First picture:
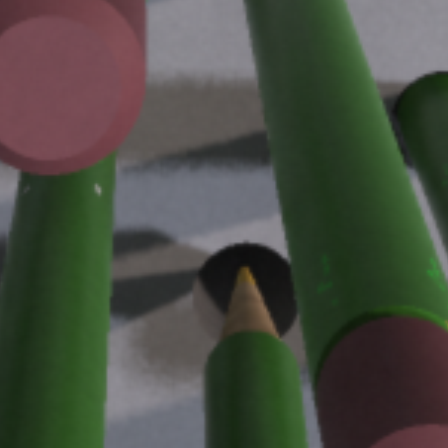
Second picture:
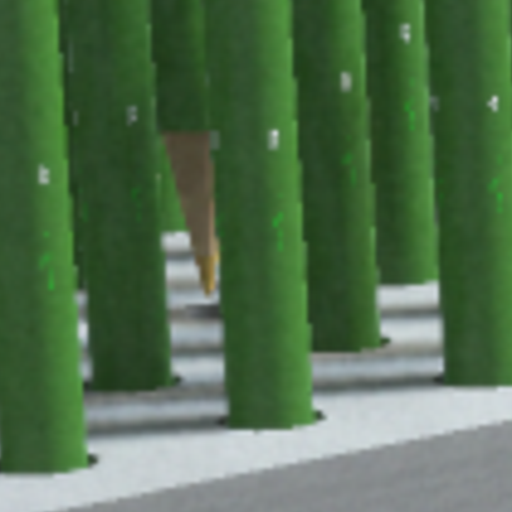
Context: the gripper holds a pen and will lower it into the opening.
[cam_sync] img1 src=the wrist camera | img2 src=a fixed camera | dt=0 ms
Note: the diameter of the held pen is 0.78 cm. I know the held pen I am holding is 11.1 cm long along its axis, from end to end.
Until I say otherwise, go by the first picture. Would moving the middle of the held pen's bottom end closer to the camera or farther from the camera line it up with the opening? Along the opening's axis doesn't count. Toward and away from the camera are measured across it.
Farther
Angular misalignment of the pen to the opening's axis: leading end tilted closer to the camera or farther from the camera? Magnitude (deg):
Closer, 1.2°
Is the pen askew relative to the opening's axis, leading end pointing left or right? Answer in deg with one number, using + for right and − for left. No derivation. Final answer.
1.4
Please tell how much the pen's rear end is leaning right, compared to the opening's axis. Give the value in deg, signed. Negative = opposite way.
-1.4
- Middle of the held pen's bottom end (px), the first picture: [244, 270]
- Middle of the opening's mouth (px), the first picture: [246, 296]
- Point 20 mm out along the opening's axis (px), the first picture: [260, 415]
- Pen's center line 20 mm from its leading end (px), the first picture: [252, 392]
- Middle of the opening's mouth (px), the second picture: [208, 312]
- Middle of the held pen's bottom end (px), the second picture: [208, 296]
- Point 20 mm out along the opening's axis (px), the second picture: [196, 119]
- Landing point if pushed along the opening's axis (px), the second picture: [209, 306]
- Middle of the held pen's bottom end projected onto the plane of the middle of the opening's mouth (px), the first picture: [243, 265]
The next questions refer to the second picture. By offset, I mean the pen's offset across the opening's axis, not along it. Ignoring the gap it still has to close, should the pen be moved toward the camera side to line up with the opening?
Yes
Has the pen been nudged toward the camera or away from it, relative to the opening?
Away from it
